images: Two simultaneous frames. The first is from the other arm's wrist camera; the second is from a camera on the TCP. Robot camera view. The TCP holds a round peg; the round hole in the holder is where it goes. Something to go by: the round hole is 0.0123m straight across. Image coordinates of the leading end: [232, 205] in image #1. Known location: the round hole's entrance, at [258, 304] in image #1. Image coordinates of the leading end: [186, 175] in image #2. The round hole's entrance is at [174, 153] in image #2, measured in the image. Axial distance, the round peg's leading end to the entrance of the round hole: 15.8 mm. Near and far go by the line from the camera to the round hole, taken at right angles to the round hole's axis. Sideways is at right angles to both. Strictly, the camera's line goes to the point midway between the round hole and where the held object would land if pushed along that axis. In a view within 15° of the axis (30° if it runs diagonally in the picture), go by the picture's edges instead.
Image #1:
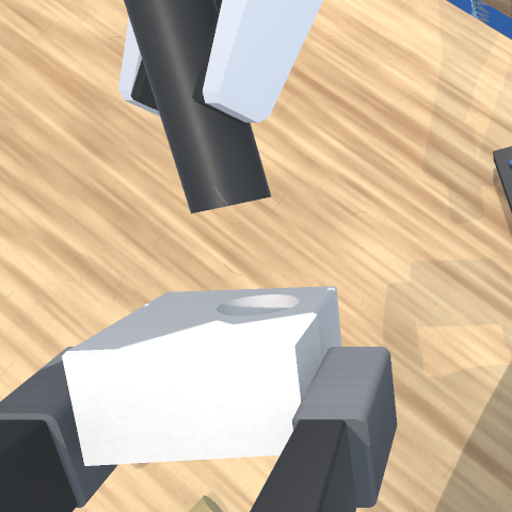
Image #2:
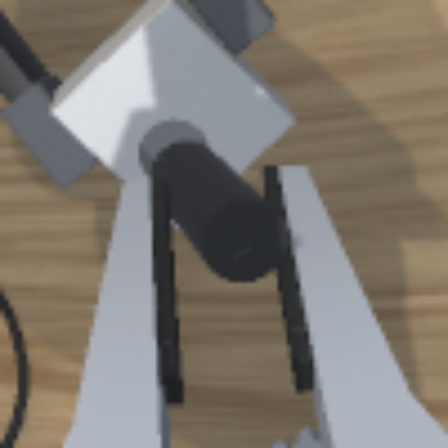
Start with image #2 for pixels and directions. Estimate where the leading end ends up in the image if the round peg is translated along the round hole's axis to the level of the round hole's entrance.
[181, 144]
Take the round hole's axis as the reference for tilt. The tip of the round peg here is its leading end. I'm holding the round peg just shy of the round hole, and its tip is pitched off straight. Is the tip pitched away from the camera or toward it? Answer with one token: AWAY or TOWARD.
AWAY
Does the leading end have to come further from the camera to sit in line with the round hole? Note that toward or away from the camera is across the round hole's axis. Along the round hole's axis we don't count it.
Yes
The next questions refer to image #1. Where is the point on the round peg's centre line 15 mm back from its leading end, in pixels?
[201, 103]
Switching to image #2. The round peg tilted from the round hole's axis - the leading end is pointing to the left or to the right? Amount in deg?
Left, 10°
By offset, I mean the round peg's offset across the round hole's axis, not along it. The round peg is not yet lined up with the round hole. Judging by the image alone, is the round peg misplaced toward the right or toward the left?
Toward the right
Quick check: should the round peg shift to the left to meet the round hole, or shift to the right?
It should shift to the left.
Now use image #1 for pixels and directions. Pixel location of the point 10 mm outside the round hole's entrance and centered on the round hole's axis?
[251, 242]
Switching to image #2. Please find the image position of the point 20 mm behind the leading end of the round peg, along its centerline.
[218, 211]
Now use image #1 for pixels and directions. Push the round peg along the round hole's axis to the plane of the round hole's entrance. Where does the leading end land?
[245, 305]
